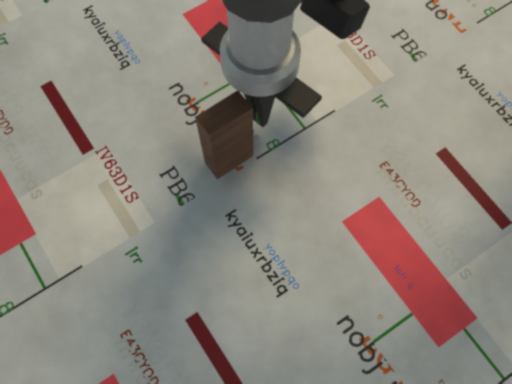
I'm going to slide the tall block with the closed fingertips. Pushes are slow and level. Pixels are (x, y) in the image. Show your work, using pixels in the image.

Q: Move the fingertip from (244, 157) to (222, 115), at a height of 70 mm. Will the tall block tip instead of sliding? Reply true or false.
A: Center of mass: (226, 137)
The push is 70 mm up, and the edge of the base is 10 mm past the center of mass.
Tipping takes table friction over about 0.1, and most tables have more.
Answer: true
